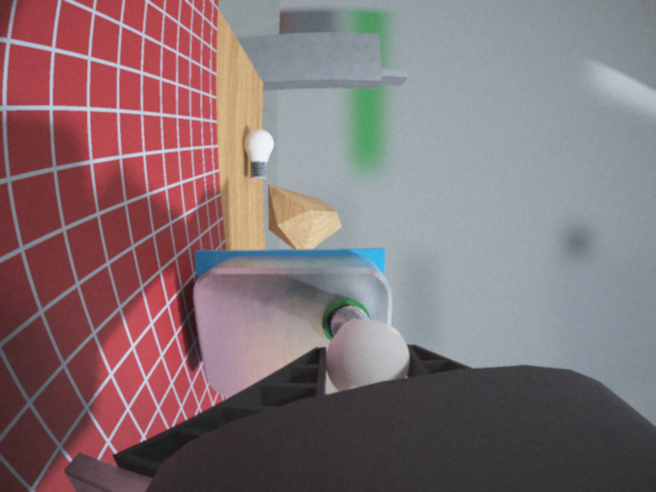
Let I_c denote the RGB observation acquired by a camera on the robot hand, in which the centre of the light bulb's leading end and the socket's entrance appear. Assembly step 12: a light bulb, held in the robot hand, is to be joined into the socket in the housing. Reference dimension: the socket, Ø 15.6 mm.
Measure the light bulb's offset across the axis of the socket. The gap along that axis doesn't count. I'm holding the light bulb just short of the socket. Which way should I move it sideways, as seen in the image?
Left.

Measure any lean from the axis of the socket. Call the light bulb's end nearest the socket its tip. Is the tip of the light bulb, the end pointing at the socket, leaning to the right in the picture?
No

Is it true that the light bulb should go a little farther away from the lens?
Yes
